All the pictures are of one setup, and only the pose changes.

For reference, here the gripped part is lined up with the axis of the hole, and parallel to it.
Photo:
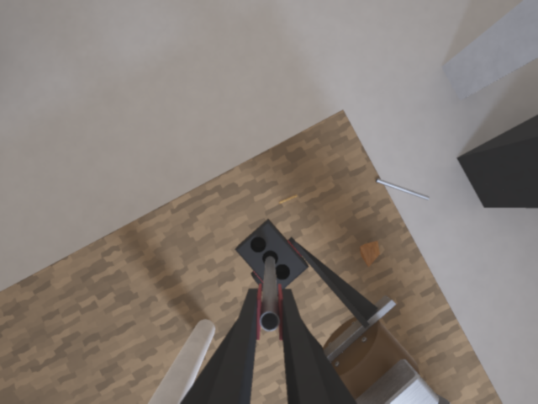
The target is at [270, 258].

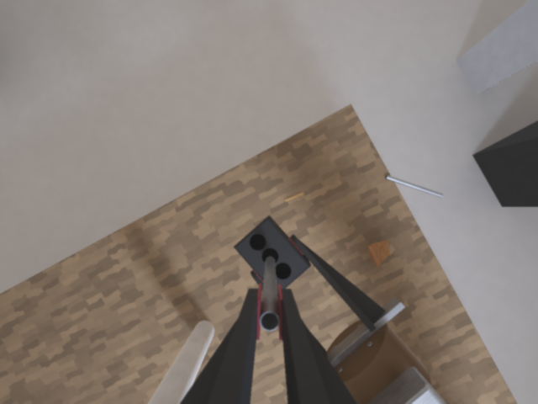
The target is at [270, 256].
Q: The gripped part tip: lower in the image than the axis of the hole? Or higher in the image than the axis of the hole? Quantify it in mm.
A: 4.3 mm lower
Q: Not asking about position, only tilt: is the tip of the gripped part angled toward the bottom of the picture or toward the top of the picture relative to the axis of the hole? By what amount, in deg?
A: 0.0°
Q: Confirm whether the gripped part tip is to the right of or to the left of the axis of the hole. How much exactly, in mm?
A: 0.1 mm left
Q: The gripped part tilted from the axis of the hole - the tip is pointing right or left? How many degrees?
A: 2.3° left
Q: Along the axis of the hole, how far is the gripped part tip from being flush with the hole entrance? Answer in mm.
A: Hard to tell when looking along the axis: probably 0 to 5 mm. A side view would settle it.

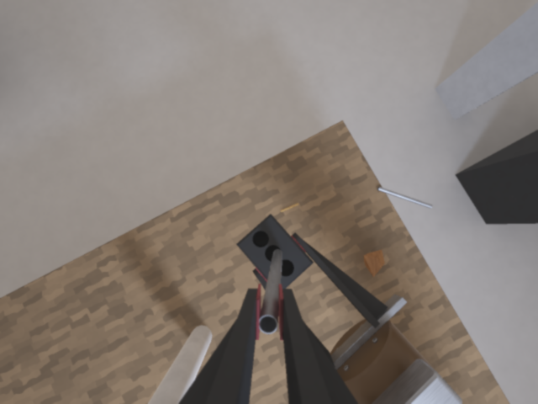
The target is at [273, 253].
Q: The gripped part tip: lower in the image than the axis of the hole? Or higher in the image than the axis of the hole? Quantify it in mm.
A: 0.2 mm lower
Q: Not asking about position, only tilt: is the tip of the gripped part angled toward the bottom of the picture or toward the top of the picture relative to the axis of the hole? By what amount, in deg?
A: 9.1° up
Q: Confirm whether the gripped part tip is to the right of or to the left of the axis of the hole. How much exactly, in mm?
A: 4.5 mm right
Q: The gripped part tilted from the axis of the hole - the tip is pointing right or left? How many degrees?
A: 3.9° right
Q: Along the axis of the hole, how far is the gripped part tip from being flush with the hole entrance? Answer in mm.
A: Hard to tell when looking along the axis: probably 0 to 6 mm. A side view would settle it.

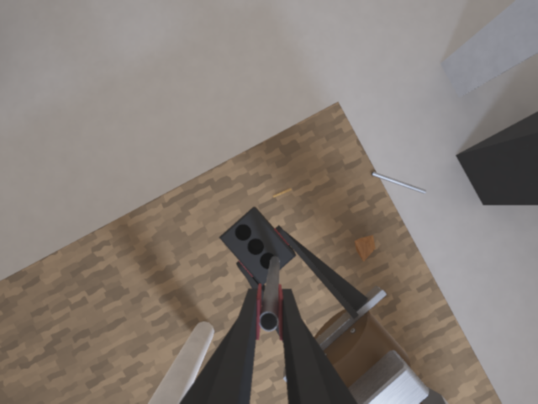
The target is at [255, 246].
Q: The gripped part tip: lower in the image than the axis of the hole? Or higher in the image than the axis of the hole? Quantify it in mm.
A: 13.3 mm lower
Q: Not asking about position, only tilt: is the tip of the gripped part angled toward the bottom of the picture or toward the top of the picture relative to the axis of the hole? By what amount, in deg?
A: 0.1° up
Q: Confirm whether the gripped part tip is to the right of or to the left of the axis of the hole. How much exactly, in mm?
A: 18.8 mm right
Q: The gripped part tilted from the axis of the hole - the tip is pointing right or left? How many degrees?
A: 2.5° right
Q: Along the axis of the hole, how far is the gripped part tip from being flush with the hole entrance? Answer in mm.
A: Hard to tell when looking along the axis: probably 0 to 6 mm. A side view would settle it.

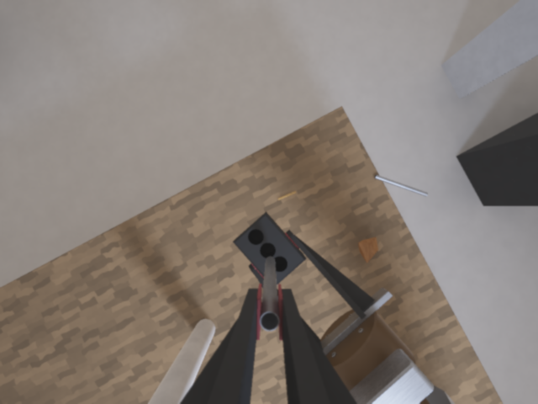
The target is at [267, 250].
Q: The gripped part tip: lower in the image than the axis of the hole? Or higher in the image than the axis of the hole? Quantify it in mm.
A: 7.6 mm lower
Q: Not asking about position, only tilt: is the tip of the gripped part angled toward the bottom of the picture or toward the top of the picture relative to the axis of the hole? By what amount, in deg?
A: 0.1° down
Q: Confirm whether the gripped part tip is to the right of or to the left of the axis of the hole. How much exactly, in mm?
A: 2.6 mm right
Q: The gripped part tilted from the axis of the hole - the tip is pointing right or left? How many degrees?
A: 0.1° right
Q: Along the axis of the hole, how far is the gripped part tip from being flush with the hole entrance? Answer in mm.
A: Hard to tell when looking along the axis: probably 0 to 18 mm. A side view would settle it.
